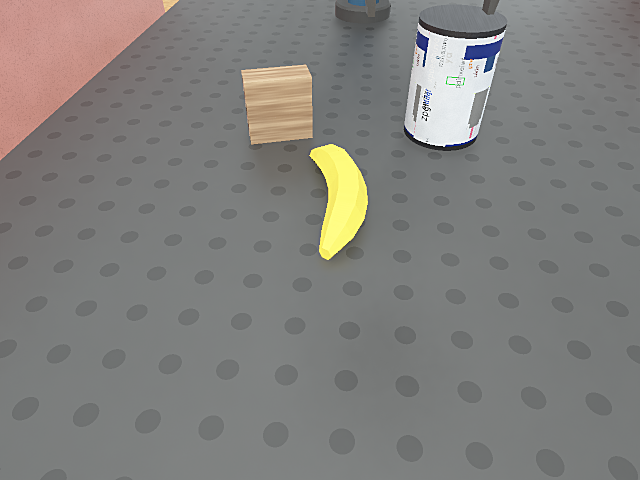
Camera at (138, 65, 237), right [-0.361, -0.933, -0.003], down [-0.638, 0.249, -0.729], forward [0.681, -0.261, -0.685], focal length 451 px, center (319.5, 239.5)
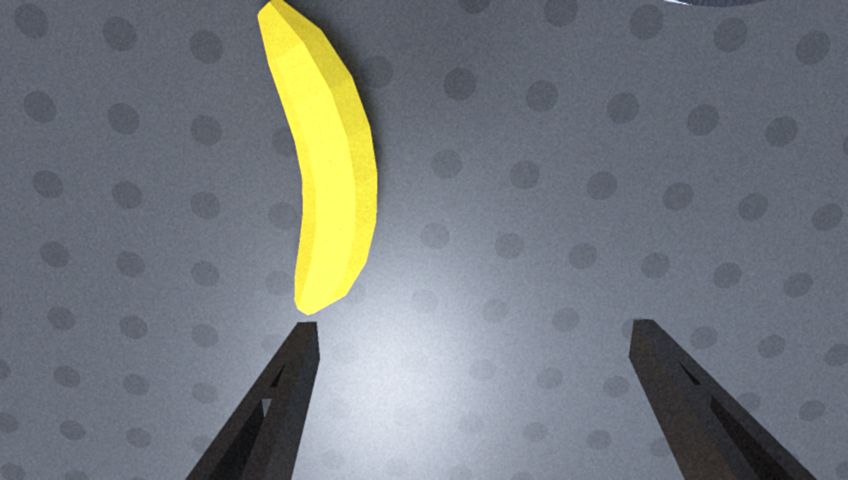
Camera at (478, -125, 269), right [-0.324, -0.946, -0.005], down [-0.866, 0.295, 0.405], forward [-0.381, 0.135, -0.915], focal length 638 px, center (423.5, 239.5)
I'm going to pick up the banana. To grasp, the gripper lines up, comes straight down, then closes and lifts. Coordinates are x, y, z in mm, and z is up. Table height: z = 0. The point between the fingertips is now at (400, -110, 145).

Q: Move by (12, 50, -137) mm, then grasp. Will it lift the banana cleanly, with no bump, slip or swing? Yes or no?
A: Yes

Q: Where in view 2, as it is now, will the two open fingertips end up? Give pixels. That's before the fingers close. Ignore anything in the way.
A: (251, 174) and (416, 172)
